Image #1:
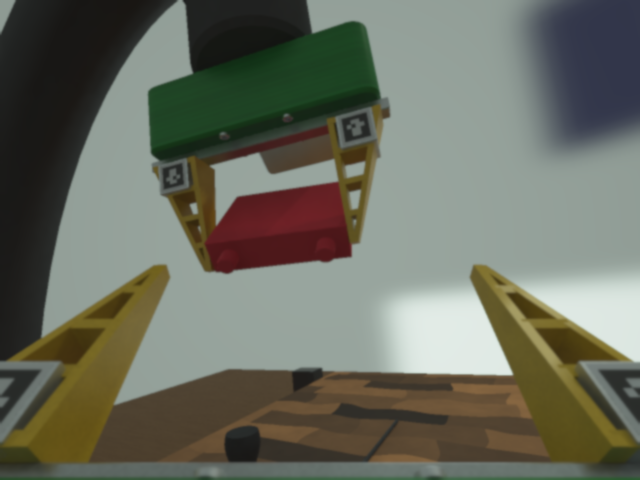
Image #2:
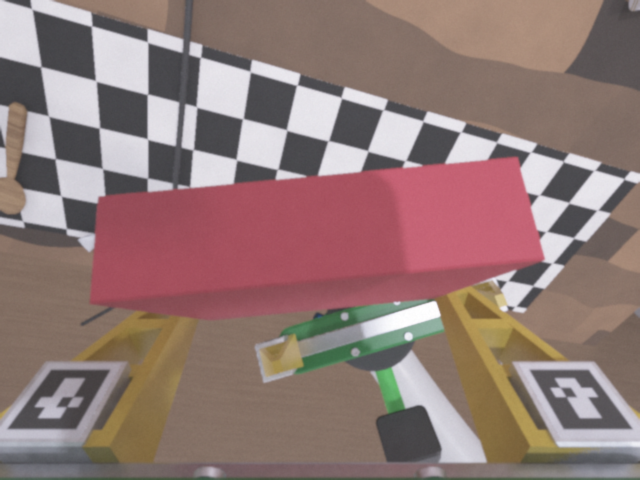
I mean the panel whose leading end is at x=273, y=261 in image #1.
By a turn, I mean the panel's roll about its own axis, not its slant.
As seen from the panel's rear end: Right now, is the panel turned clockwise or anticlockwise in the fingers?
anticlockwise

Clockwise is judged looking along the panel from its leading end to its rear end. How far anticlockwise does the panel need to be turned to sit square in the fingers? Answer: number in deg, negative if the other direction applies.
5

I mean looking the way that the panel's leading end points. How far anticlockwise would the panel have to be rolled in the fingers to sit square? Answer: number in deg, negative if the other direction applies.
-5

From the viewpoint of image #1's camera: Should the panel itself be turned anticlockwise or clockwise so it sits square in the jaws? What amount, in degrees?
anticlockwise, 5°
